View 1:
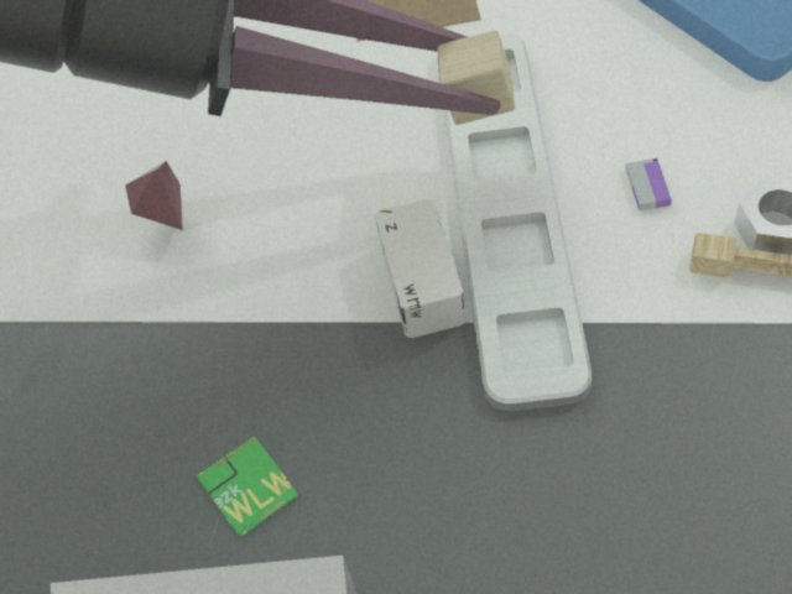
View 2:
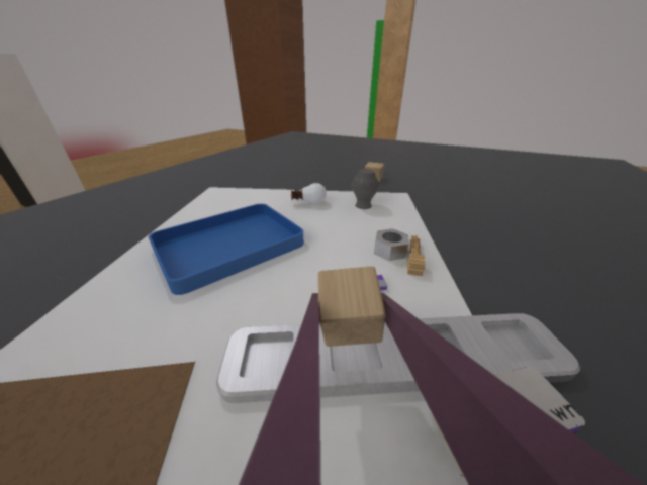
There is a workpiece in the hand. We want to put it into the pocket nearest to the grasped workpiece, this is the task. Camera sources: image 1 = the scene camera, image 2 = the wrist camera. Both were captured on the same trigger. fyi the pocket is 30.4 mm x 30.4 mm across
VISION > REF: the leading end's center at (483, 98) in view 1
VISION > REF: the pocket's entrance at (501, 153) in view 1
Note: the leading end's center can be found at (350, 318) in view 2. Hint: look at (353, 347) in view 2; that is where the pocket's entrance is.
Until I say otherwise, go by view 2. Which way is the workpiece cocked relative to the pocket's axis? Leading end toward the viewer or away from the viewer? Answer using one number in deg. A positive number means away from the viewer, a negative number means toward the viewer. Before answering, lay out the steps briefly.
Leading end at (350, 318)
20 mm back along its center line: (349, 298)
If it were straight, that would be at (353, 290)
The difference has a component of 6.9 px toward the viewer
At about 1.42 px/mm, that's 6.9 / 1.42 = 4.9 mm
Its back end leans asin(4.9 / 20) = 14° that way, so its leading end points away from the viewer
Answer: +14

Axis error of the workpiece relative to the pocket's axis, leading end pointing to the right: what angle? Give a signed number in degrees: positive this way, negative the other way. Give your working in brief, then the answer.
Leading end at (350, 318)
20 mm back along its center line: (349, 298)
If it were straight, that would be at (353, 290)
The difference has a component of 2.8 px to the left
At about 2.07 px/mm, that's 2.8 / 2.07 = 1.4 mm
Its back end leans asin(1.4 / 20) = 4° that way, so its leading end points to the right
Answer: +4

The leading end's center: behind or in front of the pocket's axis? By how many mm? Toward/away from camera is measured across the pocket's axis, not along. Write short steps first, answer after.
View 2: leading end at (350, 318), pocket at (353, 347)
View 1: leading end at (483, 98), pocket at (501, 153)
Let g be the gap along the axis, d the offset away from view 2's camera, and s the offset to the right in view 2
s ≈ -3.1 mm
In view 2 it looks 14.1 mm out along the axis: 0.59 g + 0.81 d + 0.01 s = 14.1
In view 1 it looks -7.8 mm across the axis (right is positive): 0.99 d - 0.12 s = -7.8
Solving: g = 35.3 mm, d = -8.3 mm
Answer: in front, 8.3 mm

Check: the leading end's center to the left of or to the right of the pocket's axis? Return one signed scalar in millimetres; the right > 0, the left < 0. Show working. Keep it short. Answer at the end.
Leading end at (350, 318), pocket at (353, 347)
Gap along the axis ≈ 35.1 mm
Pushed straight in, it lands at (347, 358)
Its miss has a component of 5.0 px to the left
Scale that way ≈ 1.63 px/mm
Offset = 5.0 / 1.63 = 3.1 mm
Answer: -3.1
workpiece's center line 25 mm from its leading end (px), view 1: (468, 58)
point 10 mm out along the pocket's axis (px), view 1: (501, 139)
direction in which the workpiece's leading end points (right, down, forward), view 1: [0.32, 0.60, 0.74]
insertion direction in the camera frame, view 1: [0.09, 0.54, 0.84]
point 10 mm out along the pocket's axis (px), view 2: (354, 337)
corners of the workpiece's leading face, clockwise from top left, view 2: (324, 299), (372, 295), (381, 341), (326, 345)
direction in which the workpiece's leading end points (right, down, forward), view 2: [0.11, 0.70, 0.71]
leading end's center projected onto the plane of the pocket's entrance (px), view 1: (485, 147)

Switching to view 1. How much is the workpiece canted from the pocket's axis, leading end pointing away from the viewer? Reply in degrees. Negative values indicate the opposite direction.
-6

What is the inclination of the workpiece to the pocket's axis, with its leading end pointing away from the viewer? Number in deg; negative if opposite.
-6
